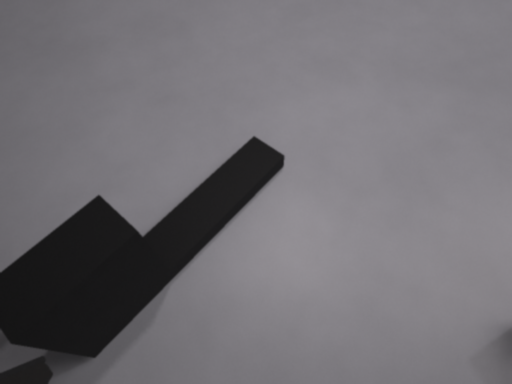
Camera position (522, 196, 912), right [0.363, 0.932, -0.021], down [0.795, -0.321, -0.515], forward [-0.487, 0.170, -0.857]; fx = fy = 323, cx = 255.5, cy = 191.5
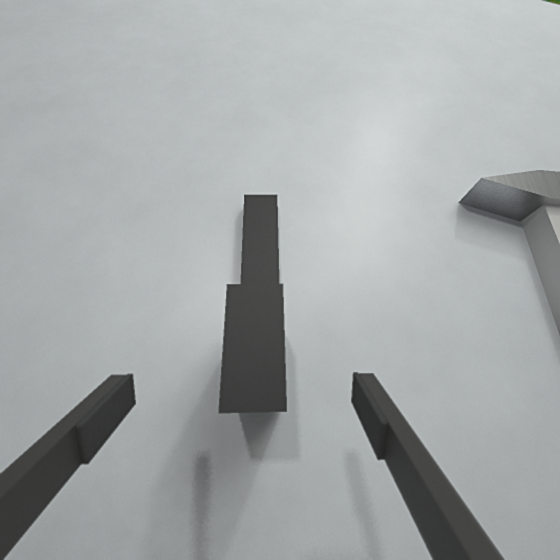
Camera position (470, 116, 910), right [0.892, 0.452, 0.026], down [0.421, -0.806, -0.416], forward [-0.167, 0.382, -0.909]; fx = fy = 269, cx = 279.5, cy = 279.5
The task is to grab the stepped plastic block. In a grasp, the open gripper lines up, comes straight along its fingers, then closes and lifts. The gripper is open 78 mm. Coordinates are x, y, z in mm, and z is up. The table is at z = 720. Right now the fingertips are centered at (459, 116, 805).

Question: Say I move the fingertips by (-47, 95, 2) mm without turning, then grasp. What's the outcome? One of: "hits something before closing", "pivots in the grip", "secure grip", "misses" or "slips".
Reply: misses

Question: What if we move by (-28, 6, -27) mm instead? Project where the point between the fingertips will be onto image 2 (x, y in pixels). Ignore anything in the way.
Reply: (205, 350)

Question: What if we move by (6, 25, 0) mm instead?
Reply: (290, 334)

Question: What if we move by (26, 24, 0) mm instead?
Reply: (337, 360)
